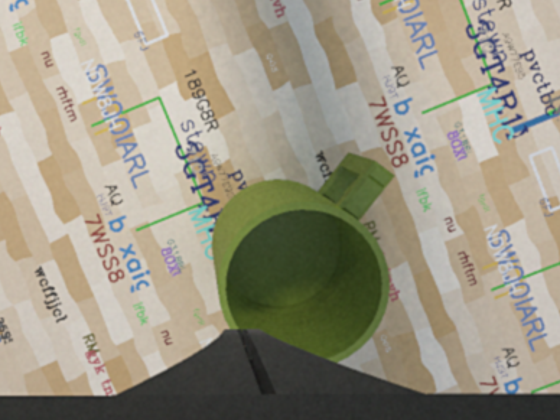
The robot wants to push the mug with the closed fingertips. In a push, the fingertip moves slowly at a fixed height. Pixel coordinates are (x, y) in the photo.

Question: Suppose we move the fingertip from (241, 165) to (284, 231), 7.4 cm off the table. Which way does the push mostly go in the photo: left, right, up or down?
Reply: down

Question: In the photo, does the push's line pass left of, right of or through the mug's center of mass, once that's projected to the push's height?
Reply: Through it

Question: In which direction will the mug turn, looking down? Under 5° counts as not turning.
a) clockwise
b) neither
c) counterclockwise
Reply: b
